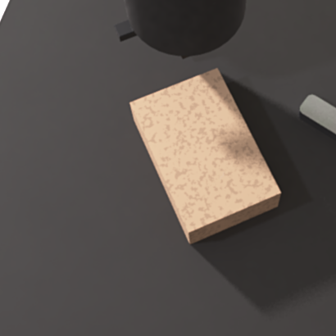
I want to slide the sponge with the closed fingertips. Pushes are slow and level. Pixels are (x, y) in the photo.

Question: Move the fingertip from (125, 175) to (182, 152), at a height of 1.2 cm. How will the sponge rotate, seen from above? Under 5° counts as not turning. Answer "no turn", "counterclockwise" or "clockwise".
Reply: clockwise
